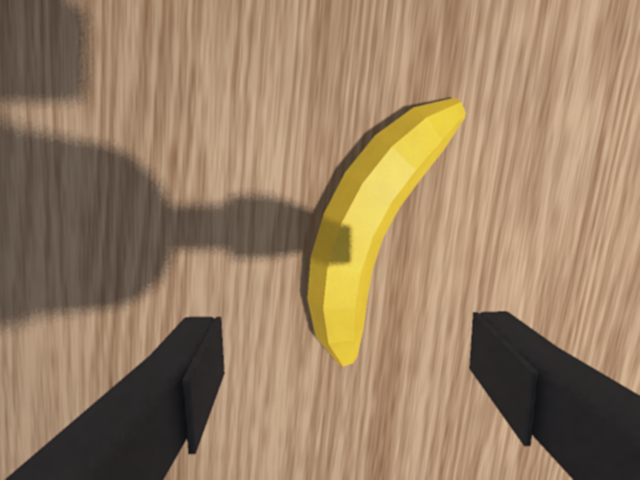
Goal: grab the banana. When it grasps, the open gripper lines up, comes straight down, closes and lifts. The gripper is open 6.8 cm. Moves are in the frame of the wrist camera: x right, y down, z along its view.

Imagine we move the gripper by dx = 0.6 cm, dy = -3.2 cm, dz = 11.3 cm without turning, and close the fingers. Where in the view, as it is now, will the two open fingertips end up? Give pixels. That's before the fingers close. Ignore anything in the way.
(281, 233) and (411, 231)

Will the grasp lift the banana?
No.

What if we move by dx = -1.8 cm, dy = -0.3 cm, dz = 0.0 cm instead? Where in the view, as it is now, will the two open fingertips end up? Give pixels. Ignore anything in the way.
(156, 333) and (404, 328)

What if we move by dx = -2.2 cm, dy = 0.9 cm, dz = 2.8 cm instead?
(174, 353) and (376, 349)

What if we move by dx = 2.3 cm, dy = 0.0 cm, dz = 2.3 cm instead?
(310, 329) and (519, 325)

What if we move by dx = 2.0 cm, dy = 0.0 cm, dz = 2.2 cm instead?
(301, 329) and (510, 325)

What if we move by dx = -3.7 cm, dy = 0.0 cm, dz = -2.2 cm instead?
(35, 368) and (338, 362)

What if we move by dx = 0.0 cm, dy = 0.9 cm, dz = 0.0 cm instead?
(223, 376) and (470, 371)

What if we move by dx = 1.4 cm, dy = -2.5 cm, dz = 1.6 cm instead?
(278, 251) and (497, 247)
